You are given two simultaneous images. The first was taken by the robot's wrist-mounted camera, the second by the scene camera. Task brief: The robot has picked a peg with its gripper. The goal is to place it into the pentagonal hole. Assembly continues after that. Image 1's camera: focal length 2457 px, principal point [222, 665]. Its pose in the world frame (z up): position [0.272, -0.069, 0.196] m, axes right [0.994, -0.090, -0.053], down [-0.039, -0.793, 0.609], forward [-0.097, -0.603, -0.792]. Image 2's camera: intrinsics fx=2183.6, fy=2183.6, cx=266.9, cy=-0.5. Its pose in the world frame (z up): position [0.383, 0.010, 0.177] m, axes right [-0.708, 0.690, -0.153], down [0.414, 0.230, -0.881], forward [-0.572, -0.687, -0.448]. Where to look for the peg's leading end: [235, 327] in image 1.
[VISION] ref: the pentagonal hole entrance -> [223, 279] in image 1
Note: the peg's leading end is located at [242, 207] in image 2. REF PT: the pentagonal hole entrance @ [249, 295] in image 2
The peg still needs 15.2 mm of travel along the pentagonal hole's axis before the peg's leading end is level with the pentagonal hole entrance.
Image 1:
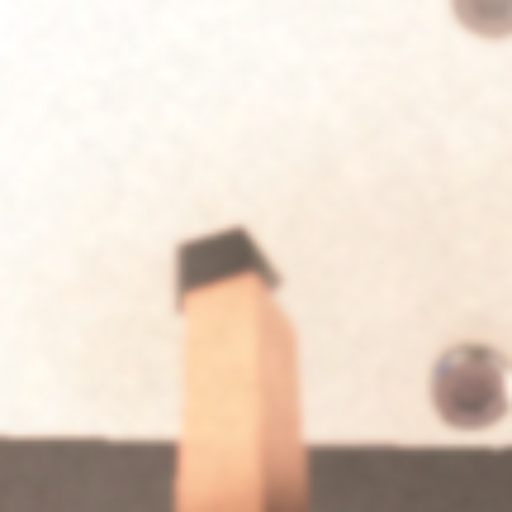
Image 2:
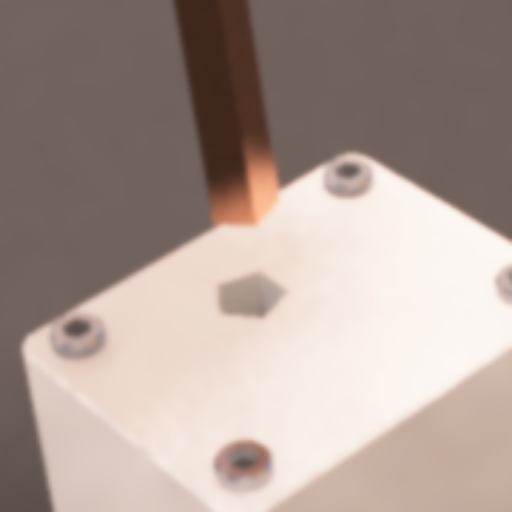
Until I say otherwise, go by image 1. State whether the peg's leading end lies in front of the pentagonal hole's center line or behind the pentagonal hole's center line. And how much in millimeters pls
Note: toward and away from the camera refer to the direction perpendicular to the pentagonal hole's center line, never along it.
In front, 3.2 mm
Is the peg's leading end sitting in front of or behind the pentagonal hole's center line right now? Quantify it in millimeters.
In front, 3.2 mm
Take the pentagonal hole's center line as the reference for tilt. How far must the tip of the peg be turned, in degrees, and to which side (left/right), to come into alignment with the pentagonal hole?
3 degrees, right
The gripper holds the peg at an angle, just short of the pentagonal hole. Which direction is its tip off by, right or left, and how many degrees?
Left, 3 degrees
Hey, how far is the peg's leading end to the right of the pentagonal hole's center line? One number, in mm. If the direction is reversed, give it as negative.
1.3
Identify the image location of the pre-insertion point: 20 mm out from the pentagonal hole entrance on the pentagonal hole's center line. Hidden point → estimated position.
[207, 399]
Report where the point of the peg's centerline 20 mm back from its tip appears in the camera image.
[237, 461]
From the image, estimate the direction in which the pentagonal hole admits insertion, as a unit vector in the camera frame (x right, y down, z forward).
[0.05, -0.53, 0.85]
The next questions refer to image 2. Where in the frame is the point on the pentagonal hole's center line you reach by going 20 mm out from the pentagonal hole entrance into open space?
[232, 154]
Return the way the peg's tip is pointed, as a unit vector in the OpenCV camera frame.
[0.13, 0.83, 0.55]
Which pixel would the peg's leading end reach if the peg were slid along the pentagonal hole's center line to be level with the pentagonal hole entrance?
[255, 314]
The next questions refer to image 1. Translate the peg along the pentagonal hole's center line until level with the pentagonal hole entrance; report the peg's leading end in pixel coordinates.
[245, 241]
